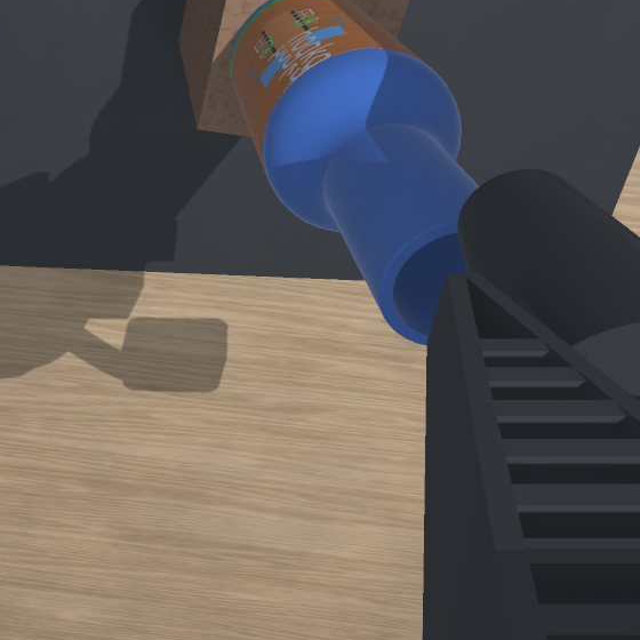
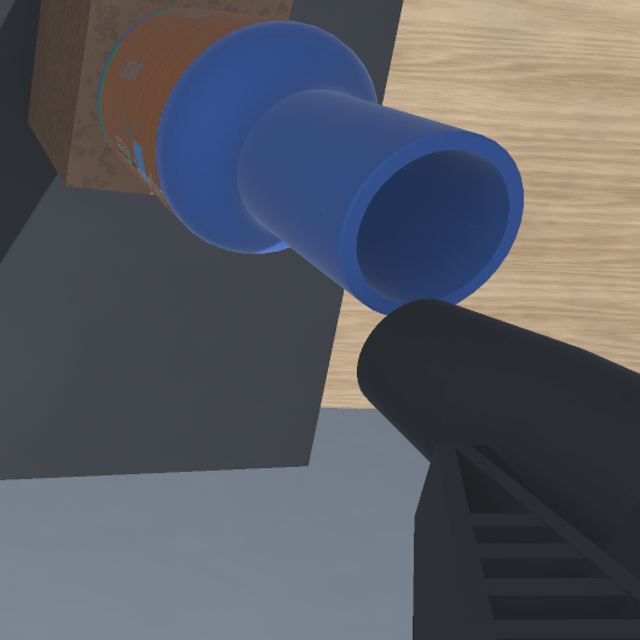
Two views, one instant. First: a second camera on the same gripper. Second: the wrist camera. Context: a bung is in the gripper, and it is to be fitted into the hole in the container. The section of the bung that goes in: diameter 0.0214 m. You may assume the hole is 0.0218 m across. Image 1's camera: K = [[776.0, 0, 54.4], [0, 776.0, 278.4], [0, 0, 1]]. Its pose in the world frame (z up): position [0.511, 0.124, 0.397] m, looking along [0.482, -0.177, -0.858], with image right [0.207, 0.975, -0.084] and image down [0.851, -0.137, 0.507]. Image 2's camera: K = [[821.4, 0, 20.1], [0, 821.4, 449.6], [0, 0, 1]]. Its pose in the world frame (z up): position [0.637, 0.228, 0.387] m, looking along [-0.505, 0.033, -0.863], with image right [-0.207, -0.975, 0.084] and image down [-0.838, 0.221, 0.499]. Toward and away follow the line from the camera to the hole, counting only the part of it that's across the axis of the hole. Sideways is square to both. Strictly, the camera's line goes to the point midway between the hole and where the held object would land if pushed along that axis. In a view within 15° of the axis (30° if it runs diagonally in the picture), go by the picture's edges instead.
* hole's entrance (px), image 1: (458,286)
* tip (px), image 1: (517,220)
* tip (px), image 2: (411,355)
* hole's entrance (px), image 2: (432,230)
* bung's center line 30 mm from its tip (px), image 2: (574,458)
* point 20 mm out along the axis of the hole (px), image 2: (518,275)
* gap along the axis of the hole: 6.6 mm
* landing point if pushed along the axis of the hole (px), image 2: (389,338)
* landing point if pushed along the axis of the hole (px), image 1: (500,202)
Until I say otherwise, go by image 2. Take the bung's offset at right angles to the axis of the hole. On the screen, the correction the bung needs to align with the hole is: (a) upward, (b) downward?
(a) upward
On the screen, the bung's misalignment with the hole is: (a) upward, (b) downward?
(b) downward
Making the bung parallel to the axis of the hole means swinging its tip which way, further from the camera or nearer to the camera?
further
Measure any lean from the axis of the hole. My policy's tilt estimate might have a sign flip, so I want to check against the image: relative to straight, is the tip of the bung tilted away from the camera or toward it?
The tip is tilted toward the camera.
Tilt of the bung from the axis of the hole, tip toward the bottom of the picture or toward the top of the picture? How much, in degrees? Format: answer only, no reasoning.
down, 4°
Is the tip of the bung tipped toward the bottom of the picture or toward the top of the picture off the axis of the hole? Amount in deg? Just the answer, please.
down, 4°
